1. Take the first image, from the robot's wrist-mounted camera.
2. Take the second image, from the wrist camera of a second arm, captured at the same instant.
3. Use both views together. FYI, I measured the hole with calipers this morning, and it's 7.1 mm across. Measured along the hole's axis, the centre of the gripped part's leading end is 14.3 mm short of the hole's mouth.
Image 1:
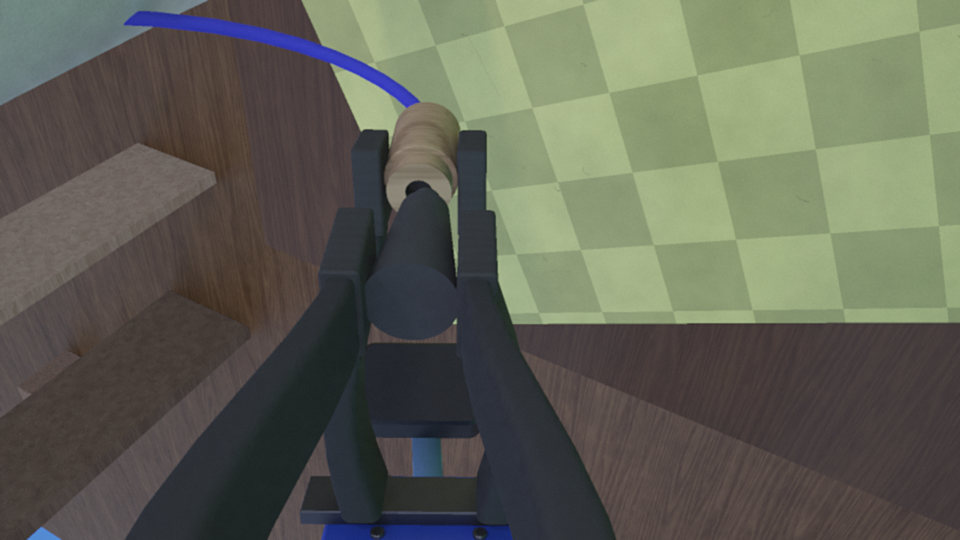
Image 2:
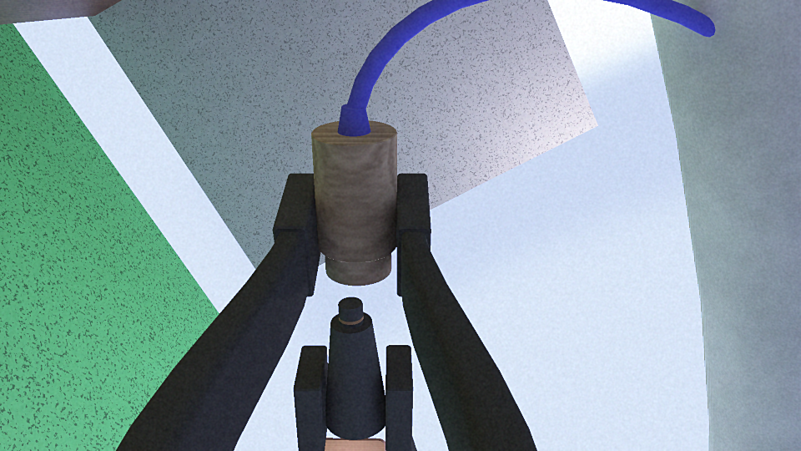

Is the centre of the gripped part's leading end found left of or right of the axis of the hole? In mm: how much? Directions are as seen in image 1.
2 mm right

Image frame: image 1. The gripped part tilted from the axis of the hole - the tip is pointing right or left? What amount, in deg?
0.8 deg right

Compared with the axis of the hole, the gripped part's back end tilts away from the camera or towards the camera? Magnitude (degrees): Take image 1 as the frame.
0.9 deg away

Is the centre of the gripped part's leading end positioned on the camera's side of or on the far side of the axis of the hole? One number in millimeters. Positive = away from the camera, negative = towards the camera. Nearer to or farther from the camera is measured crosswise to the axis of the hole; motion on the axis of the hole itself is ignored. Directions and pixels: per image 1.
-7

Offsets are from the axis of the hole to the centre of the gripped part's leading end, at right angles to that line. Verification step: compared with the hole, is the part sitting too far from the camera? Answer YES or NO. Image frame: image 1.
NO
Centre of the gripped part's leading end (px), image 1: (426, 199)
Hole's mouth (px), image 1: (419, 192)
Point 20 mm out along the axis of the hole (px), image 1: (413, 233)
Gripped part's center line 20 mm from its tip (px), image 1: (419, 245)
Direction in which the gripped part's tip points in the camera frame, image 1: [0.02, -0.58, 0.81]
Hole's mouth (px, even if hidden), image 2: (358, 269)
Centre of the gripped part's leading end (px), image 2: (350, 302)
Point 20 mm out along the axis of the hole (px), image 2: (360, 332)
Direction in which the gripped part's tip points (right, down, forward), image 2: [-0.02, -0.91, -0.42]
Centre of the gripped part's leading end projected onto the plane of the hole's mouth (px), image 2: (348, 257)
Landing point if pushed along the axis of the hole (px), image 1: (430, 171)

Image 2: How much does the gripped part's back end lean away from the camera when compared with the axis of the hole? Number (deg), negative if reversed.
-0.8
